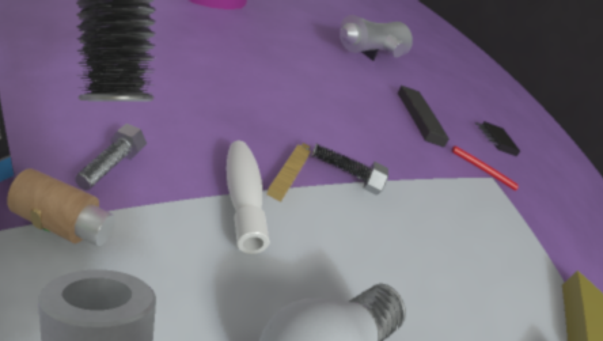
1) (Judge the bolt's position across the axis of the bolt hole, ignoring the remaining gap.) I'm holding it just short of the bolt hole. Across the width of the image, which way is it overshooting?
To the right.
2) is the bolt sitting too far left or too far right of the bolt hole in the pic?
too far right
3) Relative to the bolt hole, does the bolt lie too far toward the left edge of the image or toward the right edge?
It lies too far toward the right edge.
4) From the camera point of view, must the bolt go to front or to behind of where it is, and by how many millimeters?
To behind, 1 mm
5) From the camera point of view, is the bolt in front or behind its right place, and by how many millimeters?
In front, 1 mm
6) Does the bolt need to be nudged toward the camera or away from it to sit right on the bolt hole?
Away from it
